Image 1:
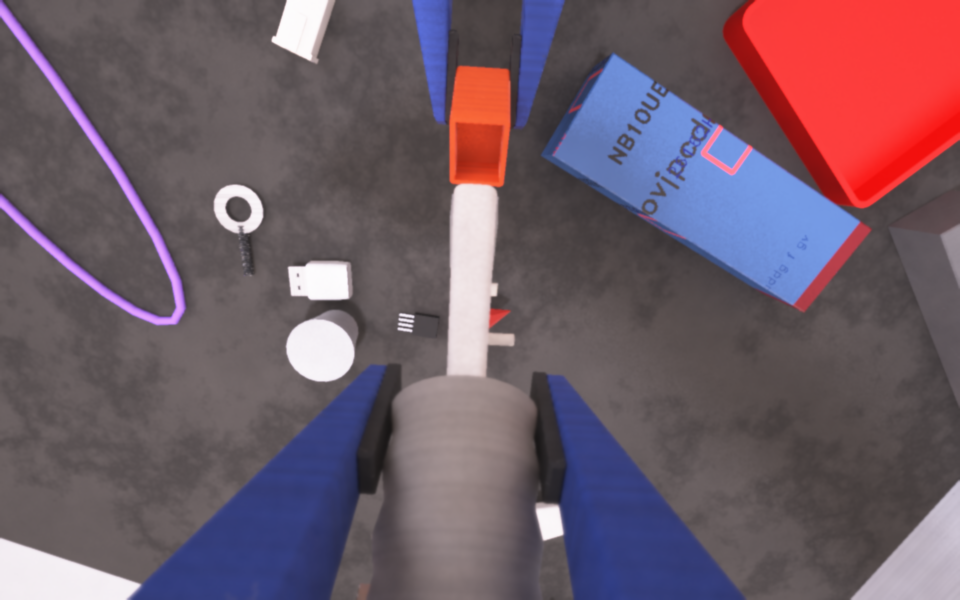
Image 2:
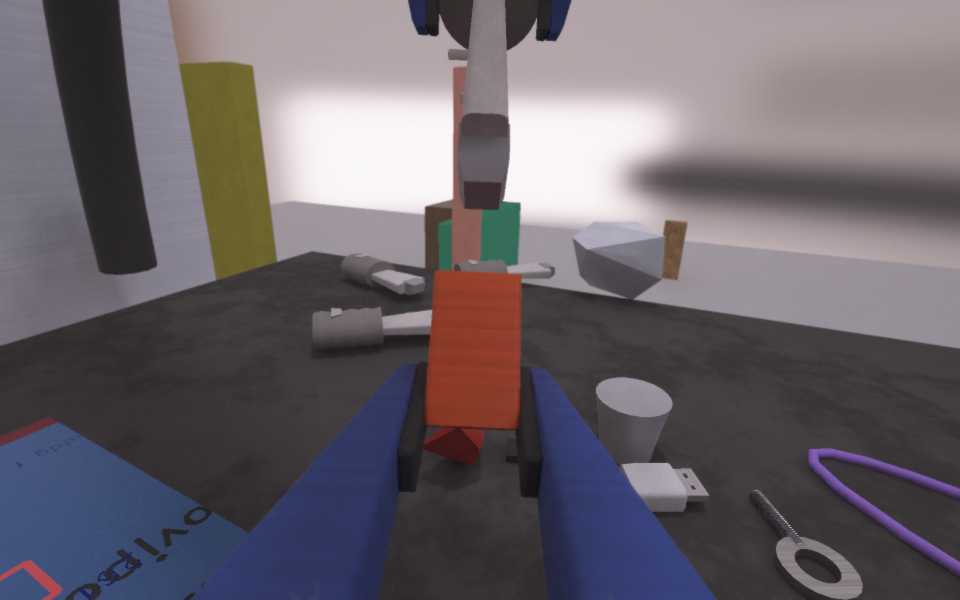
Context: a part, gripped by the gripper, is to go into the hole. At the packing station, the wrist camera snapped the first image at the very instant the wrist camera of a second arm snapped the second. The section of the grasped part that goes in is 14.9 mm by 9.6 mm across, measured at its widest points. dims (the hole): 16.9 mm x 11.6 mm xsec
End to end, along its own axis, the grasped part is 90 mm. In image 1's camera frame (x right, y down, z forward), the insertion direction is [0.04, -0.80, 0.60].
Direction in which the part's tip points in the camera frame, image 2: [-0.03, 0.96, -0.29]
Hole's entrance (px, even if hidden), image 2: x=477, y=290
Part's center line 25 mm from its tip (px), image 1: x=470, y=298
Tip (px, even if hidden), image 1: x=474, y=209
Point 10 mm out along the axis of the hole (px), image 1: x=476, y=179

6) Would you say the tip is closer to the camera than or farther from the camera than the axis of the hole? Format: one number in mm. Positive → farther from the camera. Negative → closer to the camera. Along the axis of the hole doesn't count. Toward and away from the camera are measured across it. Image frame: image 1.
0.8
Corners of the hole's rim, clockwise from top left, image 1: x=455, y=122, x=504, y=125, x=498, y=182, x=454, y=179
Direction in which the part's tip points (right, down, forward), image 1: [0.03, -0.80, 0.60]
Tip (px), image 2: x=482, y=196
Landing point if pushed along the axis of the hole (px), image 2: x=477, y=291

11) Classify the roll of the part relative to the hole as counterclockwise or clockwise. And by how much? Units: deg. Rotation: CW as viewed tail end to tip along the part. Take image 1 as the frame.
0°
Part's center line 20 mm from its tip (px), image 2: x=485, y=110

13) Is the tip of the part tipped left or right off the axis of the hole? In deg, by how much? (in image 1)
1° left
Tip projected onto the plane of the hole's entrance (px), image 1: x=477, y=156
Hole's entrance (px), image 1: x=478, y=154

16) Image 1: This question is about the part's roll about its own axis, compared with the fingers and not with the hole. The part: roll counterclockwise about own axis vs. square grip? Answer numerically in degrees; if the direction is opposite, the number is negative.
0

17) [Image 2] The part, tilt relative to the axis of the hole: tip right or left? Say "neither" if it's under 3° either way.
neither
